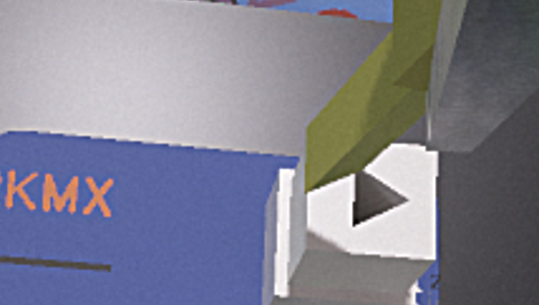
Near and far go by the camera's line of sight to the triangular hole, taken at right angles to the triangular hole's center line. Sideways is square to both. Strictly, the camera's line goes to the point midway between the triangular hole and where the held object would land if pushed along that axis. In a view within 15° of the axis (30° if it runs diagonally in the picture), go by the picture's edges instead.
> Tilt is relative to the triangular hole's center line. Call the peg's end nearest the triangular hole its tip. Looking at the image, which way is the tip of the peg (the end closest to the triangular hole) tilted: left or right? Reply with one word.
left
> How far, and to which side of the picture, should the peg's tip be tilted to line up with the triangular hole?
10° to the right
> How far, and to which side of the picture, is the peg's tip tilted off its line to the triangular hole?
10° to the left
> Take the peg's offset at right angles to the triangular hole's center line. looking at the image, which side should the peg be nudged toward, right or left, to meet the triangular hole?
right
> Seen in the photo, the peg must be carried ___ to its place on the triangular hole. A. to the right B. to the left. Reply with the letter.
A
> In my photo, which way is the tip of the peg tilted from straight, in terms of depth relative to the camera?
Toward the camera
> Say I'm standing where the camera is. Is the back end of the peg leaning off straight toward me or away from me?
Away
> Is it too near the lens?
Yes
